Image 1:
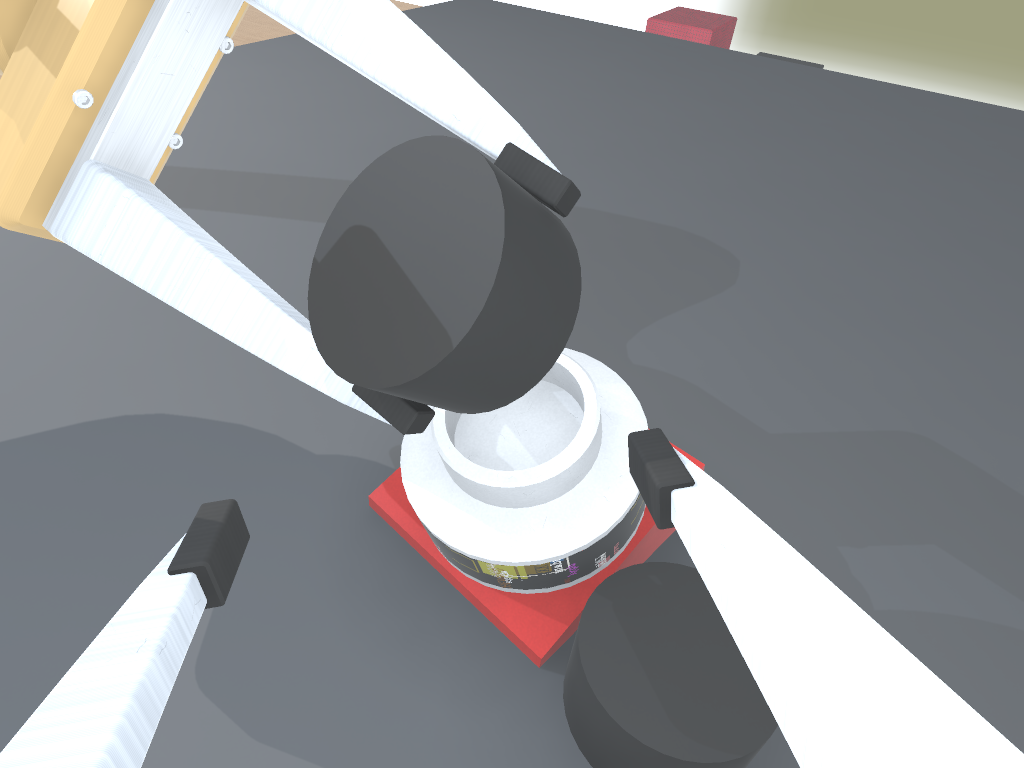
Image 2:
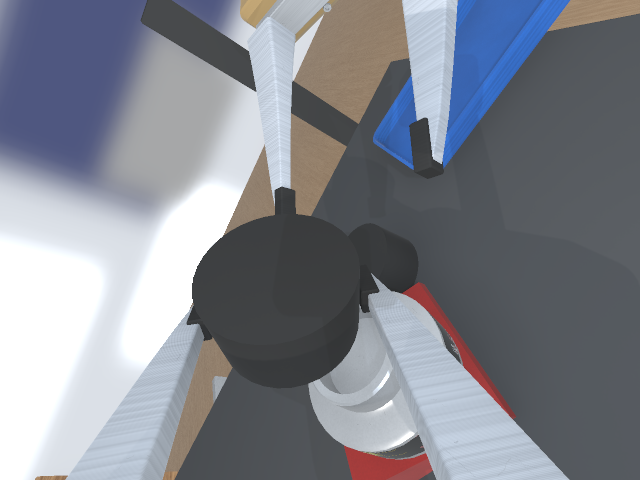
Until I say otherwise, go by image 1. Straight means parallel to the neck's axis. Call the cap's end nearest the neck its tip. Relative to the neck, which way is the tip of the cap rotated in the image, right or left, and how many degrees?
Right, 29.5 degrees

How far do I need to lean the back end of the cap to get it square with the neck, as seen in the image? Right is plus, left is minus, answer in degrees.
29.5°

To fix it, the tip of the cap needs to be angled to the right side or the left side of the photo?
It needs to be angled to the left side.

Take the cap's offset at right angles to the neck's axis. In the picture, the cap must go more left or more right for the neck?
More right

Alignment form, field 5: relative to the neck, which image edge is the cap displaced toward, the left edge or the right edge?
Left edge

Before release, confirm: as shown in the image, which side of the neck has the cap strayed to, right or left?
Left

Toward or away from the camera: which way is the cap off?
Away from the camera

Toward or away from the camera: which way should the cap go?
Toward the camera

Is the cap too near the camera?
No

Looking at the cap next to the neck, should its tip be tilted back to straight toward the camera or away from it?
Its tip should be tilted back toward the camera.
